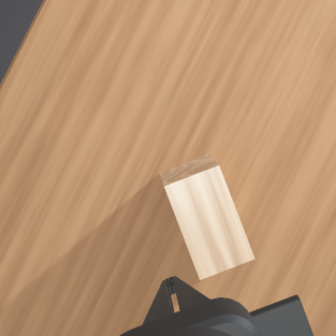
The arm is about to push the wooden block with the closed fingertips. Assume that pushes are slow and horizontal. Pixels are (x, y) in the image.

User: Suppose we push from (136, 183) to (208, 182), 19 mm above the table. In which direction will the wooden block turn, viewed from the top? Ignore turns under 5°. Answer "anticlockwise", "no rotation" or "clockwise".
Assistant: clockwise
